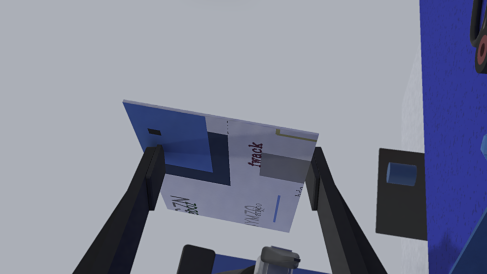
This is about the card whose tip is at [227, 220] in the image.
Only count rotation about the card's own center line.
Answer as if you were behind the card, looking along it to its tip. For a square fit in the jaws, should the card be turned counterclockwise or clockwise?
Counterclockwise
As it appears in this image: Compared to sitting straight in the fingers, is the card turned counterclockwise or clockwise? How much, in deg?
11° clockwise
